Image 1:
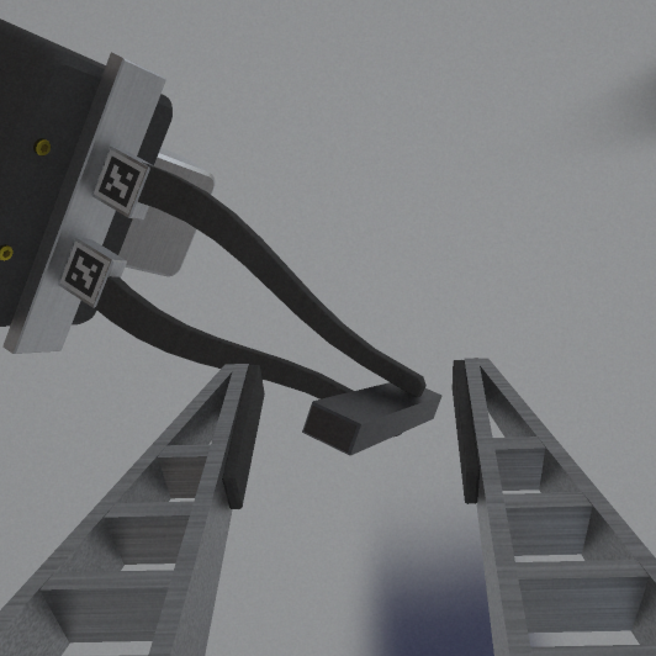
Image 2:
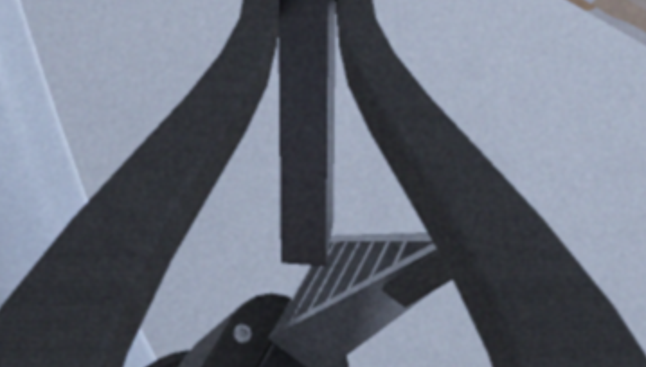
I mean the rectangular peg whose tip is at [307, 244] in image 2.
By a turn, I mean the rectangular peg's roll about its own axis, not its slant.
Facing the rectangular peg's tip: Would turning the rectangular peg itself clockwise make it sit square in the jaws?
yes
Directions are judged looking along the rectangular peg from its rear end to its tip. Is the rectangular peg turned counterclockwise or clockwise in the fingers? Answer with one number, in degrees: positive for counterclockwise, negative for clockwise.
-7
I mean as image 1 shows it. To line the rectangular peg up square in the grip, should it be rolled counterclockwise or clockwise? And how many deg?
clockwise, 7 degrees
